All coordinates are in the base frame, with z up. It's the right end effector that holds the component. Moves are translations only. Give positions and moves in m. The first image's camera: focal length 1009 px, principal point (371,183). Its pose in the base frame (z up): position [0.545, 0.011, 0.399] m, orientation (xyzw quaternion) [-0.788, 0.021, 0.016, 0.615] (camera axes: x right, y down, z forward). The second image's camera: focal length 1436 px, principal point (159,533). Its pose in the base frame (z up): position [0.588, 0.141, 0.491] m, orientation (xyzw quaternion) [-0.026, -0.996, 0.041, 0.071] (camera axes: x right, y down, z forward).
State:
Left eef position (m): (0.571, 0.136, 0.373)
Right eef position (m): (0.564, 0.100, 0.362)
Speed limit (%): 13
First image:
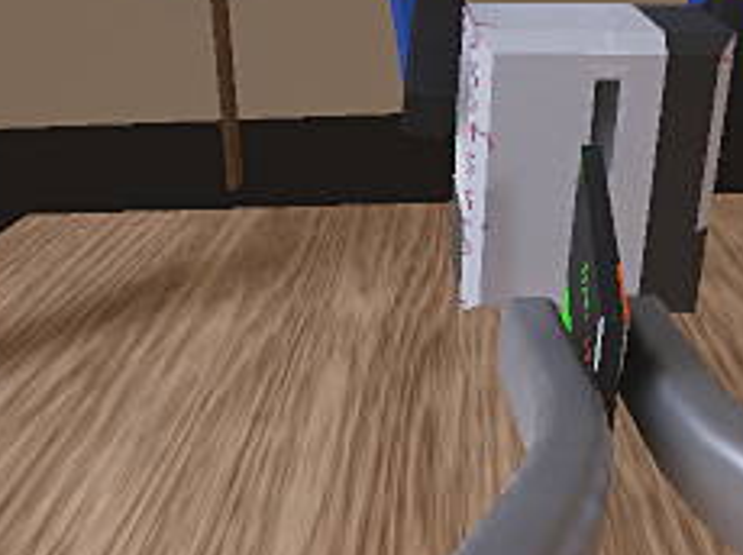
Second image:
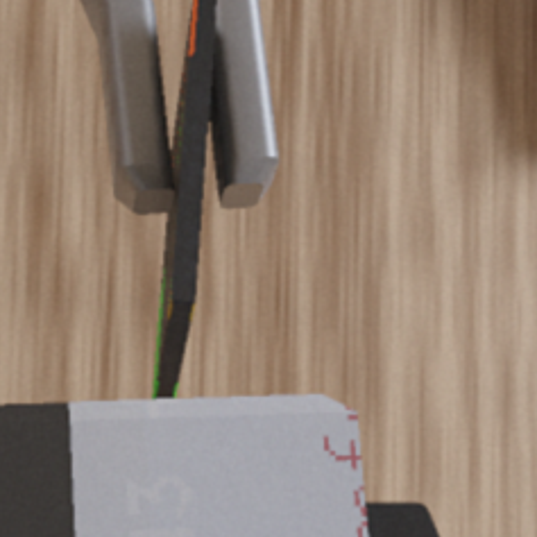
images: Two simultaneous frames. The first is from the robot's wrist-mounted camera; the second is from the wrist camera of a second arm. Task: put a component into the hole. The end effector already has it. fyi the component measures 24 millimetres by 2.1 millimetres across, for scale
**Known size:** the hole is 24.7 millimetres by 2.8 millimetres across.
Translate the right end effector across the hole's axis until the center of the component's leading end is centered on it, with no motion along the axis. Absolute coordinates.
(0.568, 0.099, 0.365)
